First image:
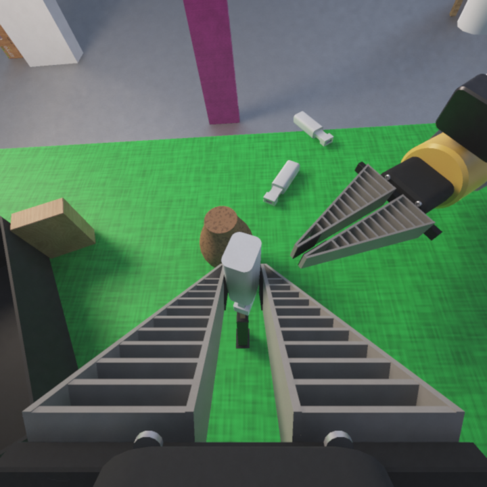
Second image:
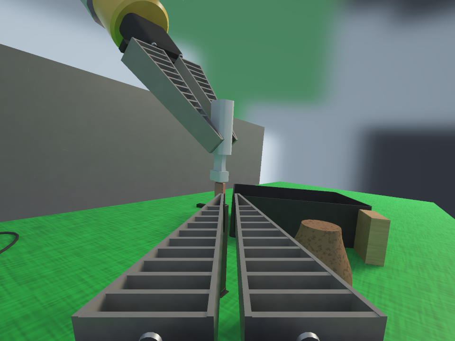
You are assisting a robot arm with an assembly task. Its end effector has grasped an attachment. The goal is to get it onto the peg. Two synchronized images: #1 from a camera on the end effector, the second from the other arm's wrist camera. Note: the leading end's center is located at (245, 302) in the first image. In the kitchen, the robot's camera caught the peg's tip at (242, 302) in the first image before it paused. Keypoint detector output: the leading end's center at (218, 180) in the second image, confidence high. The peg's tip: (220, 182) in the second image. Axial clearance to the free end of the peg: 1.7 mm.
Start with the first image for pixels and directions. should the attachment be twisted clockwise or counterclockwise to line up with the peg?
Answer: counterclockwise
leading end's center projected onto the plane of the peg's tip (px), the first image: (245, 302)
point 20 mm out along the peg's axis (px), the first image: (242, 292)

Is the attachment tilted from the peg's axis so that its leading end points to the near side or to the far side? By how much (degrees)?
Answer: 0°
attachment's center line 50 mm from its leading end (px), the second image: (221, 125)
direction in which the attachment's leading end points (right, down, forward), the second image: [-0.05, 0.99, 0.14]

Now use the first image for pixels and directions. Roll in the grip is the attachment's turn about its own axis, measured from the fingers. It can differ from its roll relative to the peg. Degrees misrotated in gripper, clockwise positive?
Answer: +21°

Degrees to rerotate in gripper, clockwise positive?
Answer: -21°
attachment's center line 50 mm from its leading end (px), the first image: (243, 270)
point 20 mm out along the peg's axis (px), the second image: (220, 160)
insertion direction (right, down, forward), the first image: [0.00, 0.50, 0.86]
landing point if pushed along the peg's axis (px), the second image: (218, 182)

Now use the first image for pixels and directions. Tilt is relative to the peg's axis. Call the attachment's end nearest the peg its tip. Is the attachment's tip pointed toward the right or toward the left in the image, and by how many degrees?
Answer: Toward the right, 2°

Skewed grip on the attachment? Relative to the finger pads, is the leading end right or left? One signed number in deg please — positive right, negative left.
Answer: 2

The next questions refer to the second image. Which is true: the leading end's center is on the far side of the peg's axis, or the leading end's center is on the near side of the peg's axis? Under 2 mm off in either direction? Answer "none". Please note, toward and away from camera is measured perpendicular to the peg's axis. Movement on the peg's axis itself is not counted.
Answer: none

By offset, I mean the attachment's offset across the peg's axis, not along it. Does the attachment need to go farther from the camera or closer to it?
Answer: Farther from the camera, by 1.5 mm.
